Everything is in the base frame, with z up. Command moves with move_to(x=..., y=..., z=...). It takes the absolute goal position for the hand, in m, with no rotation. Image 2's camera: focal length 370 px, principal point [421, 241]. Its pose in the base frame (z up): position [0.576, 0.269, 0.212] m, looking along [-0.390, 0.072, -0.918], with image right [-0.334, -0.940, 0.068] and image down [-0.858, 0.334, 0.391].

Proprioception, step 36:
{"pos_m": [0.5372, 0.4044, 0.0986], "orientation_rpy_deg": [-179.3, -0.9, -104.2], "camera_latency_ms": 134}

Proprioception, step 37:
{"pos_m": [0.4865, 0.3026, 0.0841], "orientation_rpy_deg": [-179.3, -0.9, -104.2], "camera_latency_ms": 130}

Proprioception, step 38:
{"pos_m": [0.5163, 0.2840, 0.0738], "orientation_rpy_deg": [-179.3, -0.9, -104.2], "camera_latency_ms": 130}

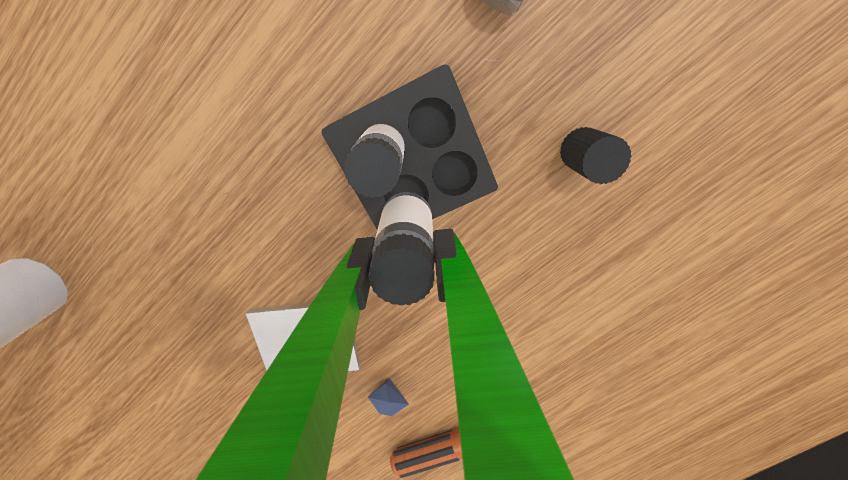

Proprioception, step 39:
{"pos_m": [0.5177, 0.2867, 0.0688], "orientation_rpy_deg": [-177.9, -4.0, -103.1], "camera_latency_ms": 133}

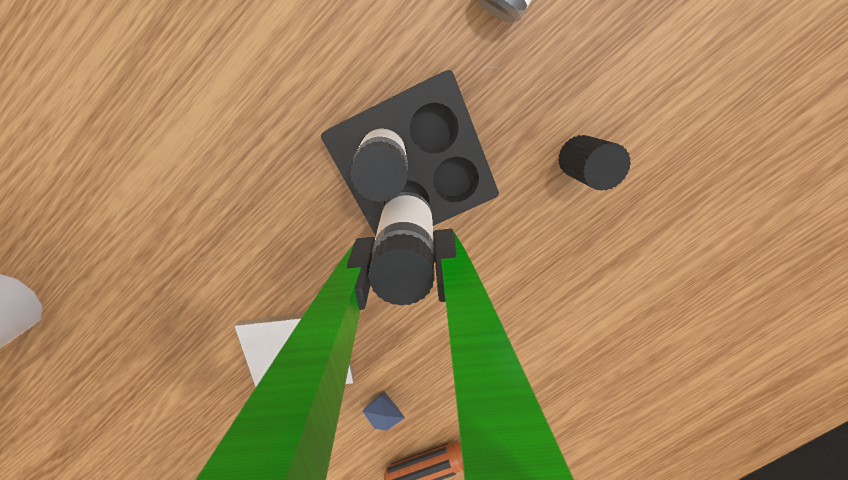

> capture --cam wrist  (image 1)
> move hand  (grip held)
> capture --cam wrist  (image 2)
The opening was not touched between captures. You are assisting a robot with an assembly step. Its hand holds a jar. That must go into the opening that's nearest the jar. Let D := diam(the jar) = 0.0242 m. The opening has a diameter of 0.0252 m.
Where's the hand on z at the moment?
0.0688
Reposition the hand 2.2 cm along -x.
move_to(x=0.4957, y=0.2867, z=0.0688)
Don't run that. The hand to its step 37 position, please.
move_to(x=0.4865, y=0.3026, z=0.0841)
